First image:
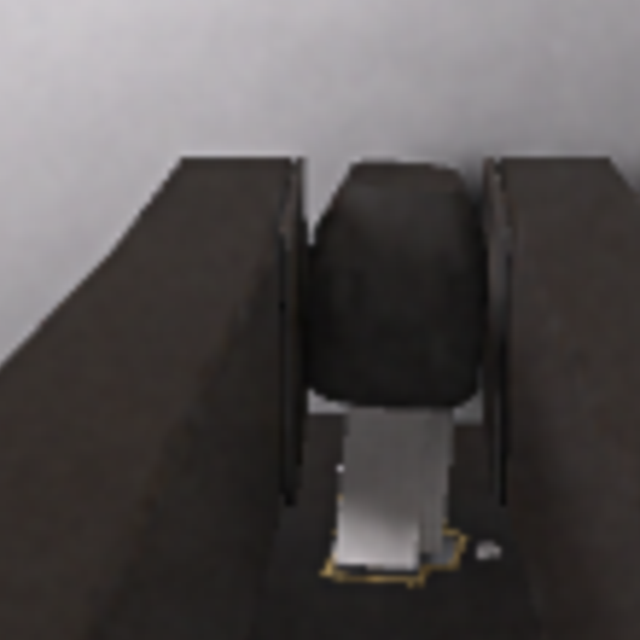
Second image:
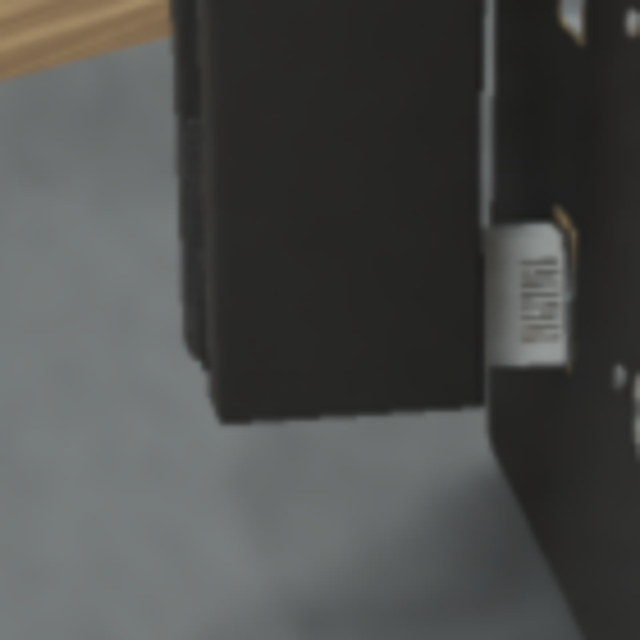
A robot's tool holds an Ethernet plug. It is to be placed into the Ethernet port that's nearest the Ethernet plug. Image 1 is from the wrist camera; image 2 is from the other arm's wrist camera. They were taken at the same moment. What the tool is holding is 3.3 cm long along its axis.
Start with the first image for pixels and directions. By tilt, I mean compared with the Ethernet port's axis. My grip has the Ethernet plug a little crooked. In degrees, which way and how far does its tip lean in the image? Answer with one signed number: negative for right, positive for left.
5°
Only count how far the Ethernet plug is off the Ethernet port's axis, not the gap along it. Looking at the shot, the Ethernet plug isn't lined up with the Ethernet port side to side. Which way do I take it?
Right
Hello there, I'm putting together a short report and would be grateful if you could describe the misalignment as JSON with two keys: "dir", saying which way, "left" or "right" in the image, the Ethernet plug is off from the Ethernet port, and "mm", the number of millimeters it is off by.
{"dir": "left", "mm": 1.0}
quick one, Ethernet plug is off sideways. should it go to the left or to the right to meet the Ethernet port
to the right
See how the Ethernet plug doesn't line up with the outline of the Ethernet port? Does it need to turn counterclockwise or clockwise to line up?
clockwise
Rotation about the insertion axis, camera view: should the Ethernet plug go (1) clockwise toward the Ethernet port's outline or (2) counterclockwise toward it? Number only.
1
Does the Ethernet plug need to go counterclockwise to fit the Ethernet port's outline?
No
